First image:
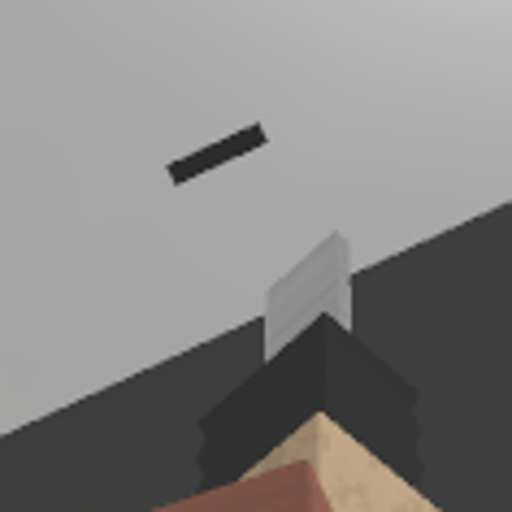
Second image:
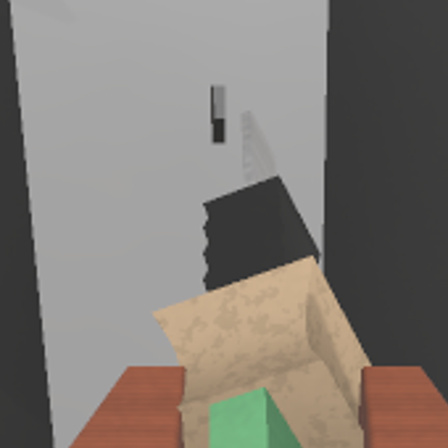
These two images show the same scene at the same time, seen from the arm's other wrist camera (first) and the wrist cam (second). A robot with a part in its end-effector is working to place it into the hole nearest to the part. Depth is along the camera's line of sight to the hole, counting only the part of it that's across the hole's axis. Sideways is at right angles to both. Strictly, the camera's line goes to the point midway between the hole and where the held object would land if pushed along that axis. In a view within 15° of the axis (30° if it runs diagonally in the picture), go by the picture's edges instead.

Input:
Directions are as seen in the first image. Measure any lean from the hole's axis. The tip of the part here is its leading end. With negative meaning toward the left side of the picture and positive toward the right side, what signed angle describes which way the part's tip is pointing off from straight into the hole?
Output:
+11°
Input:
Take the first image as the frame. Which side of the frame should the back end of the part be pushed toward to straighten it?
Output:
Right
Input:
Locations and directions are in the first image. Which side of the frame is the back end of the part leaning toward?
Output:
Left
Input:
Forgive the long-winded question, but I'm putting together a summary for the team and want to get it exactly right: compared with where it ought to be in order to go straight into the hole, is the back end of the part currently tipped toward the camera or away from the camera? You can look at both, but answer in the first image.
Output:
Away
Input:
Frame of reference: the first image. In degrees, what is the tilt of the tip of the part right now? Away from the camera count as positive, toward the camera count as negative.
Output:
-3°
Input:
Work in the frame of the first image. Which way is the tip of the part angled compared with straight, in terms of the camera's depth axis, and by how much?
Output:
Toward the camera, 3°
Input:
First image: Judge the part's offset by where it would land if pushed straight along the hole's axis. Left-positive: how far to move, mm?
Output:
2.1 mm
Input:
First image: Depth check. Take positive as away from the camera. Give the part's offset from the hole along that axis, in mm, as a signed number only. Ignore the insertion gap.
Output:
+3.7
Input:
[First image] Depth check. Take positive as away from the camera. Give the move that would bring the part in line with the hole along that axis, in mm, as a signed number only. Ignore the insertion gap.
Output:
-3.7
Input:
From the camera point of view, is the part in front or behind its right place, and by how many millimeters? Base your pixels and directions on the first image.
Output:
Behind, 3.7 mm
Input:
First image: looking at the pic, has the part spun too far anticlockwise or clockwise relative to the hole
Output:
anticlockwise
